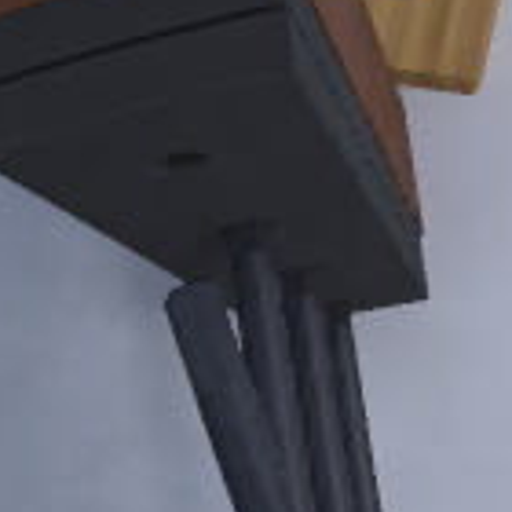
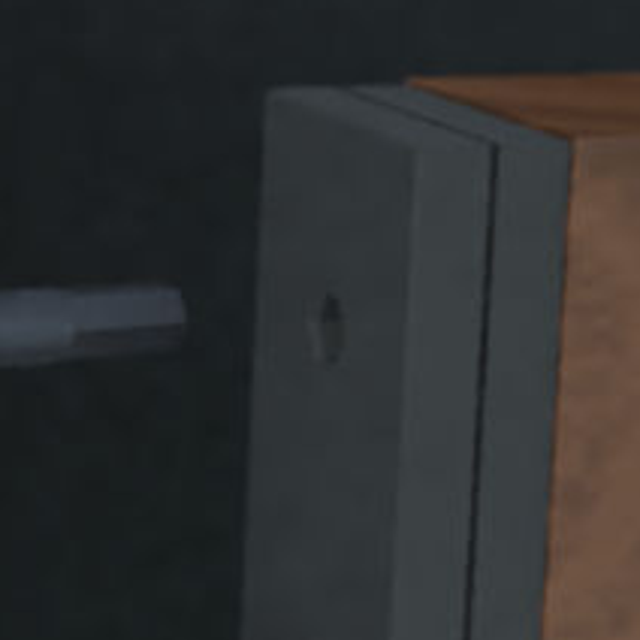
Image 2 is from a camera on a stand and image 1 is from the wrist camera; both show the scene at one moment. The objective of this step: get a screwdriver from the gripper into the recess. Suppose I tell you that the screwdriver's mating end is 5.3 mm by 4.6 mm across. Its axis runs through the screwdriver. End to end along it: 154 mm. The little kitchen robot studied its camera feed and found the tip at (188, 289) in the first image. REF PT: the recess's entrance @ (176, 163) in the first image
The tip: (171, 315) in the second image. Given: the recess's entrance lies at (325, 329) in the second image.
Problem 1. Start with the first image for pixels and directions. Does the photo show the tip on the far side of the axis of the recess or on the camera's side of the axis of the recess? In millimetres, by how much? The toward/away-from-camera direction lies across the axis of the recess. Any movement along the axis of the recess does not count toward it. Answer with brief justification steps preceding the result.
The first image: tip at (188, 289), recess at (176, 163)
The second image: tip at (171, 315), recess at (325, 329)
Let g be the gap along the axis, d the offset away from the first image's camera, and s the offset to the right in the first image
s ≈ -0.4 mm
In the first image it looks 11.5 mm out along the axis: 0.95 g + 0.32 d = 11.5
In the second image it looks -1.5 mm across the axis (down is positive): 0.89 d + 0.45 s = -1.5
Solving: g = 12.6 mm, d = -1.5 mm
Answer: Camera's side, 1.5 mm
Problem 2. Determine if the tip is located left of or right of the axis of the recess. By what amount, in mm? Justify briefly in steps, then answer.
Tip at (188, 289), recess at (176, 163)
Gap along the axis ≈ 12.6 mm
Pushed straight in, it lands at (171, 159)
Its miss has a component of 4.3 px left
Scale that way ≈ 10.95 px/mm
Offset = 4.3 / 10.95 = 0.4 mm
Answer: Left, 0.4 mm
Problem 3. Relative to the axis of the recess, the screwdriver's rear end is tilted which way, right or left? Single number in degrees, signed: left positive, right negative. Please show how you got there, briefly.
Tip at (188, 289)
10 mm back along its center line: (223, 390)
If it were straight, that would be at (204, 396)
The difference has a component of 19.7 px right
At about 11.24 px/mm, that's 19.7 / 11.24 = 1.8 mm
Its rear end leans asin(1.8 / 10) = 10° that way, so its tip points left
Answer: -10
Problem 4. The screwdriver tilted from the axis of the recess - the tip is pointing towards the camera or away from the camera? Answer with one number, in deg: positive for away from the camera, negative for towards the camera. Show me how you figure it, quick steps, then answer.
If it were straight, the screwdriver would be seen about 77° from end-on
It's seen about 74° from end-on
Its rear end leans 77 - 74 = 3° towards the camera, so its tip points away from the camera
Answer: 3
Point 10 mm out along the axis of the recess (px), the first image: (189, 265)
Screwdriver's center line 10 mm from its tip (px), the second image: (55, 324)
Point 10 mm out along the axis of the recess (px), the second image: (202, 334)
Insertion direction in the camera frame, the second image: [0.94, -0.05, 0.34]
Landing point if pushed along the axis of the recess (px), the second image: (326, 309)
